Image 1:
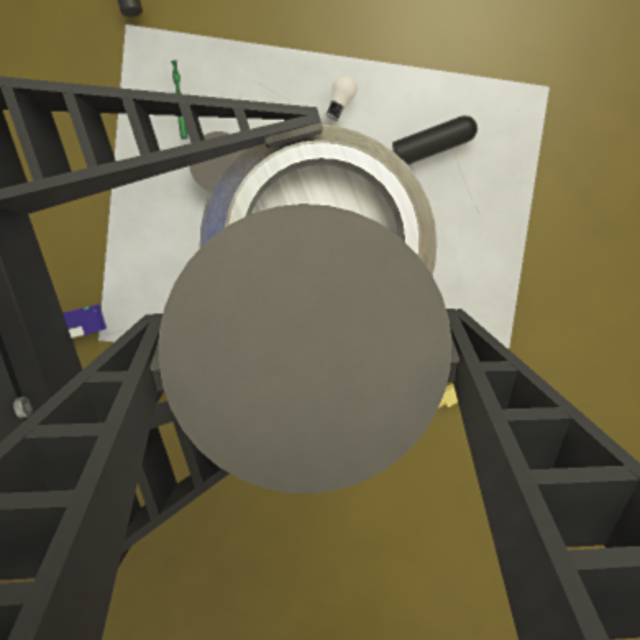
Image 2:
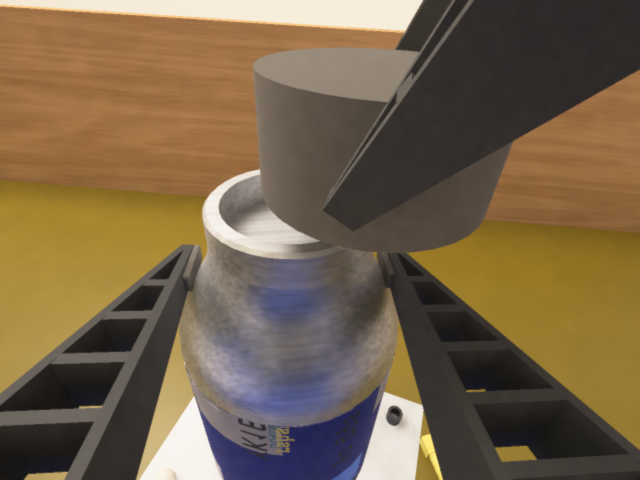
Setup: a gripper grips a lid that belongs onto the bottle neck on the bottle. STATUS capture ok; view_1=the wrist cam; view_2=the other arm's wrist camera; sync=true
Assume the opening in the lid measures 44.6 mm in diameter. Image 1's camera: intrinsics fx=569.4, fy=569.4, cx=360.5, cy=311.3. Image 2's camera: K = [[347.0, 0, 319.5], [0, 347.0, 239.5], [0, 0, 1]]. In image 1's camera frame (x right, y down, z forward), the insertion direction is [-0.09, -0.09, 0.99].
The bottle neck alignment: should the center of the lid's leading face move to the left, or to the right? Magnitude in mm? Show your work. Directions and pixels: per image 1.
Leading end at (308, 334), bottle neck at (324, 240)
Gap along the axis ≈ 9.0 mm
Pushed straight on, it lands at (308, 329)
Its miss has a component of 17.1 px to the left
Scale that way ≈ 4.61 px/mm
Offset = 17.1 / 4.61 = 3.7 mm
Answer: 3.7 mm right
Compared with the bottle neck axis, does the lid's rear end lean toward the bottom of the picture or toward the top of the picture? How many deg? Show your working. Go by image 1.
Leading end at (308, 334)
20 mm back along its center line: (308, 348)
If it were straight, that would be at (308, 349)
The difference has a component of 1.0 px toward the top of the picture
At about 5.89 px/mm, that's 1.0 / 5.89 = 0.2 mm
Its rear end leans asin(0.2 / 20) = 1° that way, so its leading end points toward the bottom of the picture
Answer: 1° up
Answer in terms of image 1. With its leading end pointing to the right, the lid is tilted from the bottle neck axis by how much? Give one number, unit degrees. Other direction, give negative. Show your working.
Leading end at (308, 334)
20 mm back along its center line: (308, 348)
If it were straight, that would be at (308, 349)
The difference has a component of 0.0 px to the right
At about 5.97 px/mm, that's 0.0 / 5.97 = 0.0 mm
Its rear end leans asin(0.0 / 20) = 0° that way
Answer: 0
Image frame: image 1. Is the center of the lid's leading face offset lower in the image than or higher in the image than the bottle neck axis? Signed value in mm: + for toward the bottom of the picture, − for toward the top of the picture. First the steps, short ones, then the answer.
Leading end at (308, 334), bottle neck at (324, 240)
Gap along the axis ≈ 9.0 mm
Pushed straight on, it lands at (308, 329)
Its miss has a component of 88.0 px toward the bottom of the picture
Scale that way ≈ 4.6 px/mm
Offset = 88.0 / 4.6 = 19.1 mm
Answer: 19.1
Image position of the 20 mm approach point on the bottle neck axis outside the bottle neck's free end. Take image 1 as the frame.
(328, 236)
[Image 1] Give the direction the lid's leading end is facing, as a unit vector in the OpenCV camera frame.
[-0.09, -0.08, 0.99]
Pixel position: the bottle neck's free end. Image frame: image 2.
(291, 201)
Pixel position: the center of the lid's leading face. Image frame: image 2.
(370, 186)
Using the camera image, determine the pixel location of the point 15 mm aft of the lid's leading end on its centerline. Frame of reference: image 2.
(380, 117)
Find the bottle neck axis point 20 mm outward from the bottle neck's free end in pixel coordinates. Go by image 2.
(291, 121)
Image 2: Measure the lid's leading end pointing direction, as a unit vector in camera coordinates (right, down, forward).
[-0.04, 0.81, 0.59]
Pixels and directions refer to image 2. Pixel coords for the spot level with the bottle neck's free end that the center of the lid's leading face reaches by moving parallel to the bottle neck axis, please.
(365, 221)
